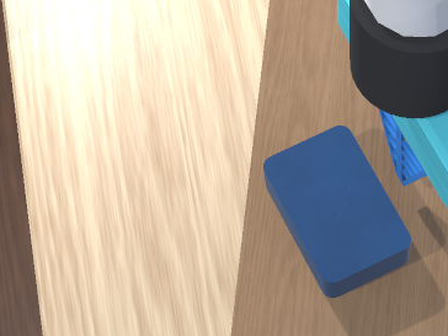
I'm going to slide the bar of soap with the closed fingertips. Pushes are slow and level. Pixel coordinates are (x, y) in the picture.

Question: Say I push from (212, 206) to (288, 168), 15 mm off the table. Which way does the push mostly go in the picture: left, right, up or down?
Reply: right

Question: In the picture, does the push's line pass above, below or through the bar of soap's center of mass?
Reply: Above it

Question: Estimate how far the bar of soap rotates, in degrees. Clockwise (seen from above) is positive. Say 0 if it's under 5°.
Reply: 16
